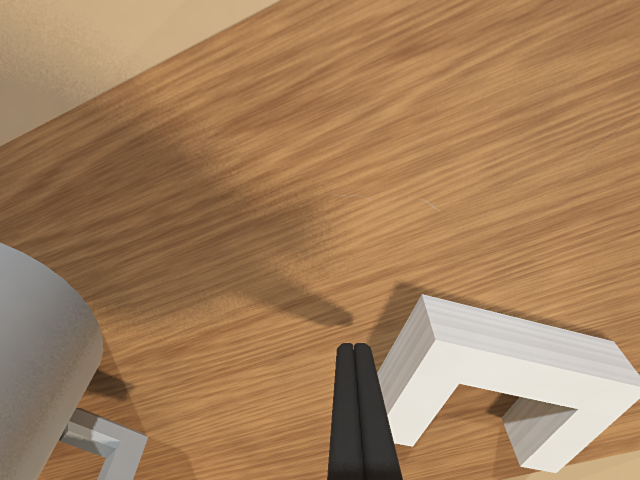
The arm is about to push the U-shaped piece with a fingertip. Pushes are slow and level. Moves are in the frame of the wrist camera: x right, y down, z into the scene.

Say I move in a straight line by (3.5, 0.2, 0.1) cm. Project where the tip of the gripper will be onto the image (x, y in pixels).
(452, 352)

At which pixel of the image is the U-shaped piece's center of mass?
(501, 380)

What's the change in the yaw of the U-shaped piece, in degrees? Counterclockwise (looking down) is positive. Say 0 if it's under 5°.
-8
